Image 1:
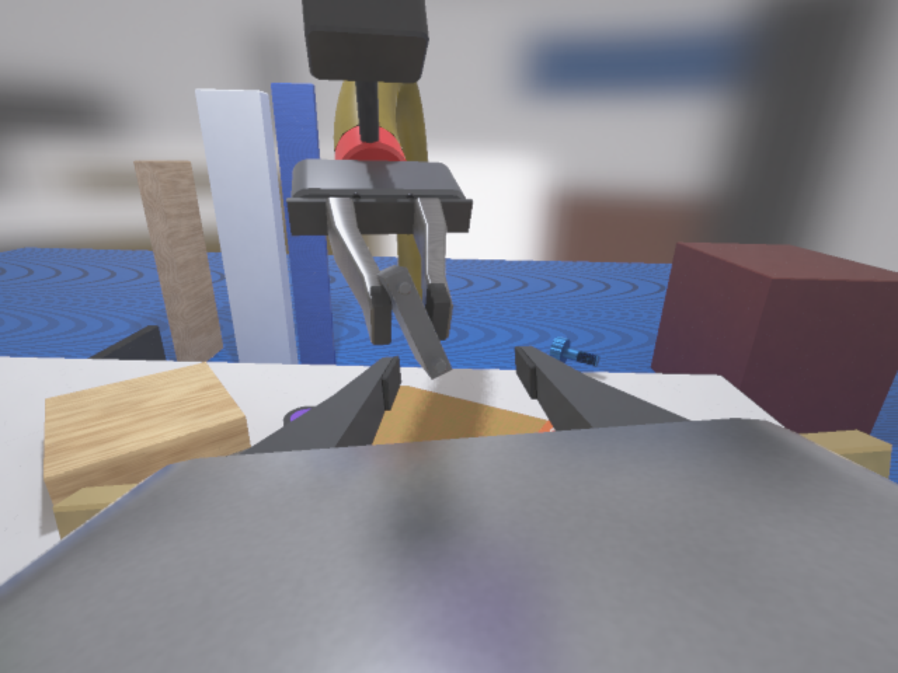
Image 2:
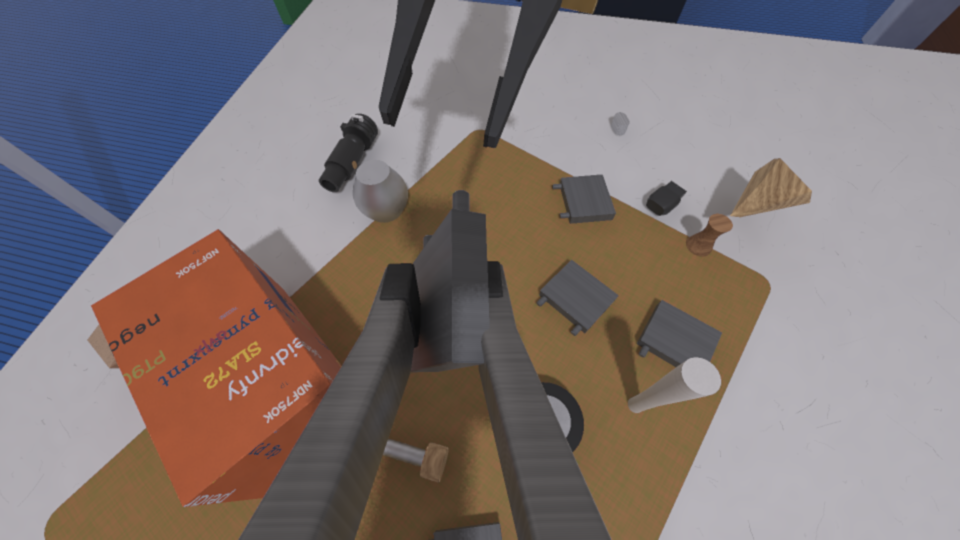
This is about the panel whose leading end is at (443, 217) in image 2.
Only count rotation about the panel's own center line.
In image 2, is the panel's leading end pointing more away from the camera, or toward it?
Away

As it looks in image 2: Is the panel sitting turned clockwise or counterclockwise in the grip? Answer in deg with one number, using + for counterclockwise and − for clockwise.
-22

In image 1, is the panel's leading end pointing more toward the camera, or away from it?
Toward
